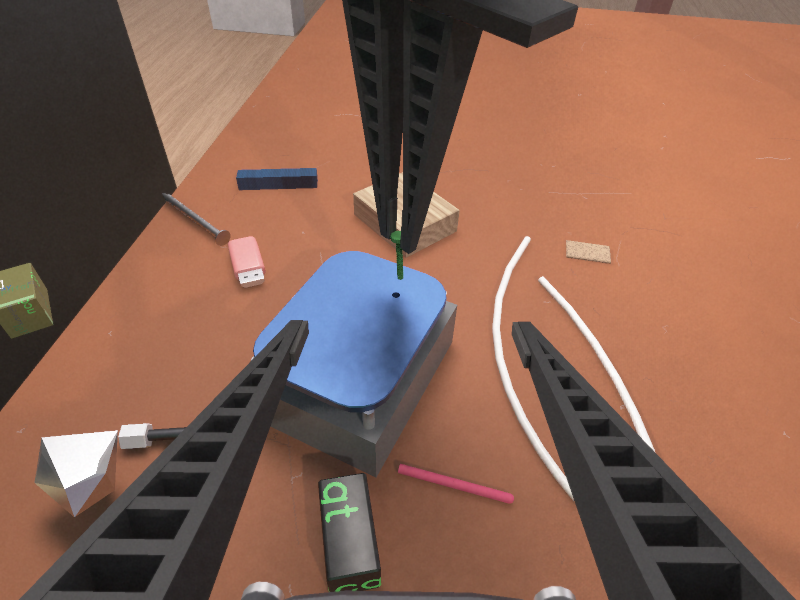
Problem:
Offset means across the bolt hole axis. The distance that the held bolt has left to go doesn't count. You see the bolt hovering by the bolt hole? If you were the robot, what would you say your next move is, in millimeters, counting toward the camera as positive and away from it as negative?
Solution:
+1.5 mm
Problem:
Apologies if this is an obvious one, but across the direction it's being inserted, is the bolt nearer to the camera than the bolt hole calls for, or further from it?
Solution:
further
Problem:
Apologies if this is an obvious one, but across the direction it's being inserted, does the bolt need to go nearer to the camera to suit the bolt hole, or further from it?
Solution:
nearer
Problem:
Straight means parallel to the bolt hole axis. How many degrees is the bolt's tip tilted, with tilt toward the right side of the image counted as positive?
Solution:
3°
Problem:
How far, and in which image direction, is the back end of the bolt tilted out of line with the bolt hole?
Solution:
3° to the left
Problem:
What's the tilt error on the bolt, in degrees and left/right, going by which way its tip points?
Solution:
3° right
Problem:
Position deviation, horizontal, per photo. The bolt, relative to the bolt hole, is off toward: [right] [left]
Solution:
Right
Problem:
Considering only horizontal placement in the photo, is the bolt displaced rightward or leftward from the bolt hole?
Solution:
It's displaced rightward.
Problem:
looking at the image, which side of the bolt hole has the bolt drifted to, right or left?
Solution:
right
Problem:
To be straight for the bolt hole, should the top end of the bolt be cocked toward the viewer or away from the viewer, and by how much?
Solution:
Toward the viewer, 5°
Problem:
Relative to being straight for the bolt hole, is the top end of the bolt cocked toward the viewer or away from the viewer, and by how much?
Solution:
Away from the viewer, 5°
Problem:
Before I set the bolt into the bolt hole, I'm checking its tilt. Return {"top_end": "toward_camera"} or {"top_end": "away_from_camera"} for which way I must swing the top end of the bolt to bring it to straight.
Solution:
{"top_end": "toward_camera"}
